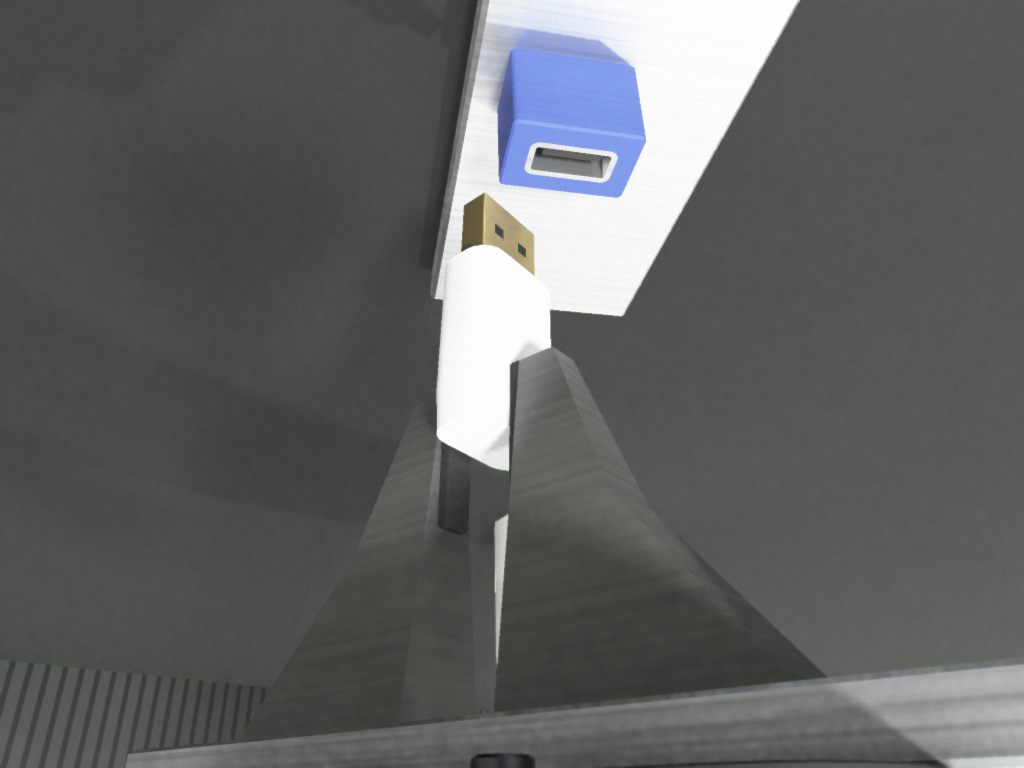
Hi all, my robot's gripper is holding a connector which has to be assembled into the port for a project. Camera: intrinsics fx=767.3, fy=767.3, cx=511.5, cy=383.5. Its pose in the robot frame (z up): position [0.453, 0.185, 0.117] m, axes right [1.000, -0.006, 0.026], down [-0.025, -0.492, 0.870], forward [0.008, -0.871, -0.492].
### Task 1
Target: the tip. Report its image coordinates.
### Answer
(499, 219)

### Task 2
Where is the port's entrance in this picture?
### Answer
(570, 162)

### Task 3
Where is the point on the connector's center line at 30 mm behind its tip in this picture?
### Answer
(495, 383)

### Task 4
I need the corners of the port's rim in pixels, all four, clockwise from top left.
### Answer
(536, 146), (612, 156), (603, 178), (529, 169)

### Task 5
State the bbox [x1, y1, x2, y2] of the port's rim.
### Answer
[529, 146, 612, 178]

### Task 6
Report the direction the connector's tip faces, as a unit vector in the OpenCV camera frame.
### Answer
[0.01, -0.85, 0.53]

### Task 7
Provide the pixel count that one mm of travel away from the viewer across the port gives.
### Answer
4.6

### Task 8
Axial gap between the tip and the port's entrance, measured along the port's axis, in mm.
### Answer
10.7 mm

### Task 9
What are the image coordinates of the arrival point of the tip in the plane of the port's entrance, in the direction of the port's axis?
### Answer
(498, 169)

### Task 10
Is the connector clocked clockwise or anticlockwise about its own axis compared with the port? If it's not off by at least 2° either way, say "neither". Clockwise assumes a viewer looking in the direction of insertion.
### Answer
Clockwise

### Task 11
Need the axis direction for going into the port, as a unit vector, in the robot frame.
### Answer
[0.00, 0.00, -1.00]

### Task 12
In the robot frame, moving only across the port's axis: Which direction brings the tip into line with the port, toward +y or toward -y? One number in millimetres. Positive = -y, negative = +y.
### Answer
-1.0

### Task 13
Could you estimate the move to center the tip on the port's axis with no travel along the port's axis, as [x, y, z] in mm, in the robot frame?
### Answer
[11.6, 1.0, 0.0]

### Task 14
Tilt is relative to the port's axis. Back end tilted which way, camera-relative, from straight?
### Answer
Toward the camera.

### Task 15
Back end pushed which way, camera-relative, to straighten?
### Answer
Away from the camera.

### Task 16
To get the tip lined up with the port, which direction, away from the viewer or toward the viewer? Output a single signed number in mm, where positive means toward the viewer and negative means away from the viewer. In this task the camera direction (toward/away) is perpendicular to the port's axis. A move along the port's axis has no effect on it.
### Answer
0.3

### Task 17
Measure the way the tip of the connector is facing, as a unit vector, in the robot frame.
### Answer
[0.04, -0.05, -1.00]

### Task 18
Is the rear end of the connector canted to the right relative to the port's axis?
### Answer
No

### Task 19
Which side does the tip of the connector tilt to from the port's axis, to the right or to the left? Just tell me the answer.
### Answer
Right
